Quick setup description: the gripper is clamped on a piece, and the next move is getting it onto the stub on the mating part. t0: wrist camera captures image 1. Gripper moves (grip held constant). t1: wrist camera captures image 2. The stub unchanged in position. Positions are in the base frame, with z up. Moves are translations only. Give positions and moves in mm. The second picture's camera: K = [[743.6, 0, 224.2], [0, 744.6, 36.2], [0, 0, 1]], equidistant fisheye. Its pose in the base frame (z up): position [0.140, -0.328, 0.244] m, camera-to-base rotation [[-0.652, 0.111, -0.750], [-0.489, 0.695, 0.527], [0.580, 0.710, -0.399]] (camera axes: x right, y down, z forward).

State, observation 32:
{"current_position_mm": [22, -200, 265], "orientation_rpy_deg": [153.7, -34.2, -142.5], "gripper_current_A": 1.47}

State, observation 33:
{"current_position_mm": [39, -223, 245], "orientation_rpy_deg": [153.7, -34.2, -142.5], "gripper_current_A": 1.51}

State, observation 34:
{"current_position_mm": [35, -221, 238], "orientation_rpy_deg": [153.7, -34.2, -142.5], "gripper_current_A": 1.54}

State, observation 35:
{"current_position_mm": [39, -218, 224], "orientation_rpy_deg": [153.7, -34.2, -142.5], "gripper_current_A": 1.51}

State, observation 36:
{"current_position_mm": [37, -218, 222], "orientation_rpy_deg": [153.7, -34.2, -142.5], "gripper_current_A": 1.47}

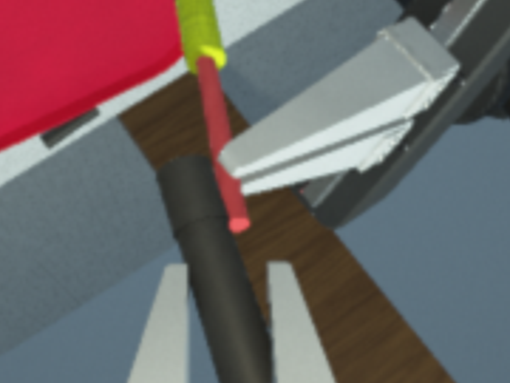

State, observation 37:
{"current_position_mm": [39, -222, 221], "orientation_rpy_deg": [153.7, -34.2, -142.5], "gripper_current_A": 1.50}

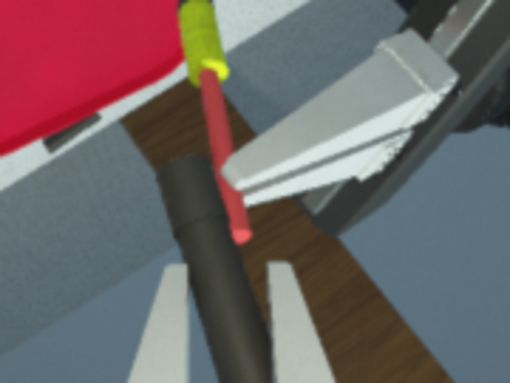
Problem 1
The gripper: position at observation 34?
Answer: [35, -221, 238]
